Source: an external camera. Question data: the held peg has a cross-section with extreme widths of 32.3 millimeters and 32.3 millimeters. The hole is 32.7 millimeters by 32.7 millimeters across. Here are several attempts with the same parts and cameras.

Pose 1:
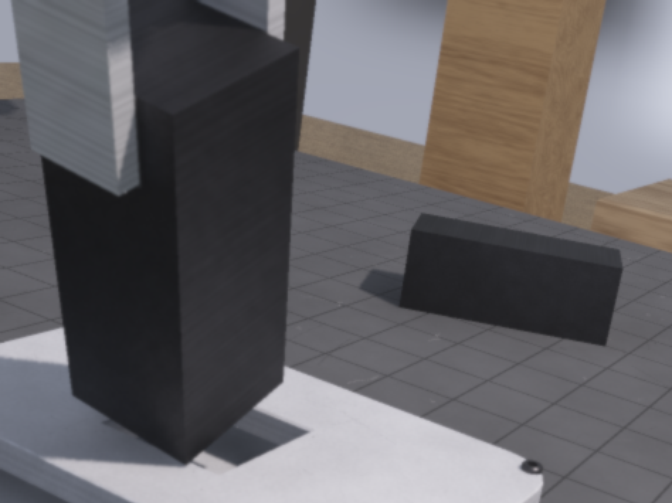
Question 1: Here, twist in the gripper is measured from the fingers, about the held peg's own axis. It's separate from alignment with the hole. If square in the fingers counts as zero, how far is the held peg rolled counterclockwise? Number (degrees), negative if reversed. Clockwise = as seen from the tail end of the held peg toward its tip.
0

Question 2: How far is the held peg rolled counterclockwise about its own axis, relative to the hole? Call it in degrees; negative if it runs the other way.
1

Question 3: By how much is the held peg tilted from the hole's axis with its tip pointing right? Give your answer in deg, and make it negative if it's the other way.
5
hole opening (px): [210, 426]
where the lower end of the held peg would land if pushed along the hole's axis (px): [177, 424]
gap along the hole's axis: 9 mm

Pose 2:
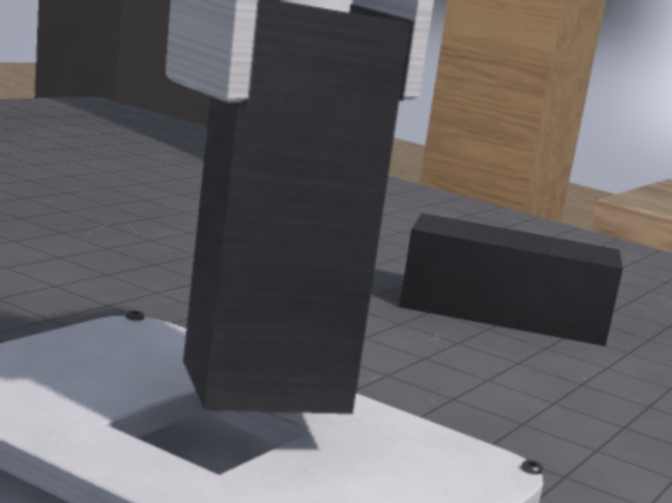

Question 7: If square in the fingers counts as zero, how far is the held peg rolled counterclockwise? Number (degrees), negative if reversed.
-28

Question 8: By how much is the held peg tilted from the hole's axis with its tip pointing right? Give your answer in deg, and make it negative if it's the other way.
0
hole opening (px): [210, 426]
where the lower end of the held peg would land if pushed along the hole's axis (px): [260, 430]
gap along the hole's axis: 11 mm

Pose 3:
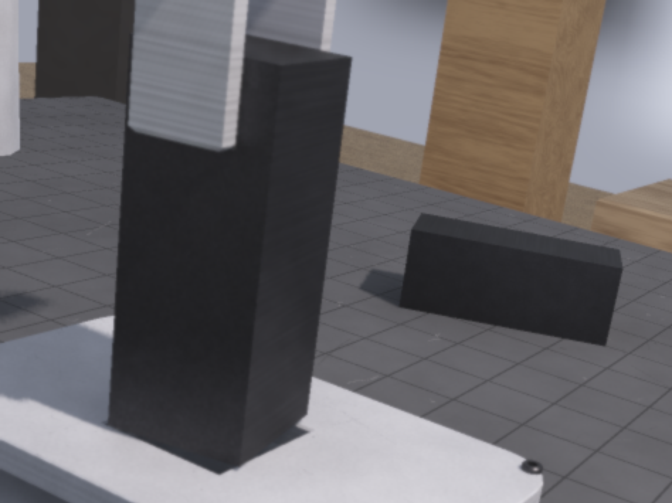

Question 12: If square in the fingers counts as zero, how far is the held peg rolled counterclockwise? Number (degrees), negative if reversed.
0

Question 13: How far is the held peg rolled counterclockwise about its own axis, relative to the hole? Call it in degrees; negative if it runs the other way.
10

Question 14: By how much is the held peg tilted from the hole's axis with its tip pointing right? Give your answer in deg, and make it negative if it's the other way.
0
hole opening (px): [210, 426]
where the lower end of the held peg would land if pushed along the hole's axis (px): [211, 426]
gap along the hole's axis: 2 mm
